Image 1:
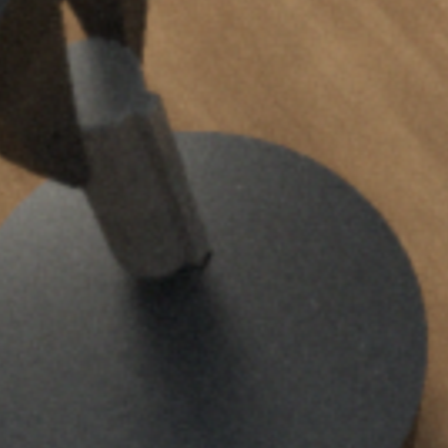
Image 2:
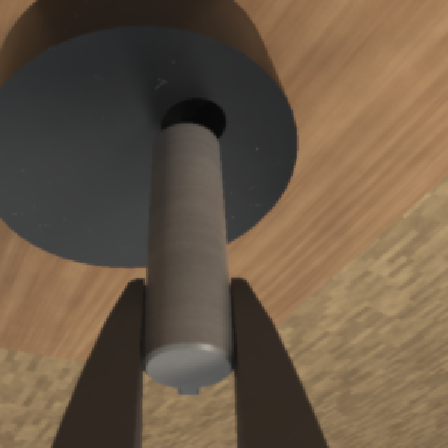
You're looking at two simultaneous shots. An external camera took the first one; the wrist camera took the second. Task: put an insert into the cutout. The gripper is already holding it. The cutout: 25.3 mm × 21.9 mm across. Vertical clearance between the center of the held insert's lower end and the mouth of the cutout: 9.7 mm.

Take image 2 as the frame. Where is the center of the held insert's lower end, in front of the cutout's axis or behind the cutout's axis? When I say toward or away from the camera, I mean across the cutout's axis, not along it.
behind

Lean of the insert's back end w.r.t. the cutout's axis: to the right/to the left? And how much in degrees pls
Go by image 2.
5° left

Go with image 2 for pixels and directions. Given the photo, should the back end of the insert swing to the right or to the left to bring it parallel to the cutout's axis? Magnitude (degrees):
5° right

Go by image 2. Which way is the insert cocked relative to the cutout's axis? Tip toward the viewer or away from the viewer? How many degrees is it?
3° away

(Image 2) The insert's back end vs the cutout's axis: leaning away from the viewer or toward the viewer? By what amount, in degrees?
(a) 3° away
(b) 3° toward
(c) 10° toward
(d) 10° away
b

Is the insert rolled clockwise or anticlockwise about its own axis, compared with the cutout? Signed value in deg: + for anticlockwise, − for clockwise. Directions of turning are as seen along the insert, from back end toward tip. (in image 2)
0
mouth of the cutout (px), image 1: [156, 242]
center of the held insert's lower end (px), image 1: [153, 238]
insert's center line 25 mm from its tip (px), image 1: [136, 195]
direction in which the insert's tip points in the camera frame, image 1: [0.10, 0.36, 0.93]
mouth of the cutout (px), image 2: [194, 124]
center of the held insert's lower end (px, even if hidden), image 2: [186, 148]
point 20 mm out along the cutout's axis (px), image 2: [201, 164]
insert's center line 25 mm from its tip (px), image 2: [186, 201]
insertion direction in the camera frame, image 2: [-0.10, -0.83, 0.55]
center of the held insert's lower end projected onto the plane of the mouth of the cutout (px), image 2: [183, 129]
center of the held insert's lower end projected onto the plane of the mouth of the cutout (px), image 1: [156, 256]
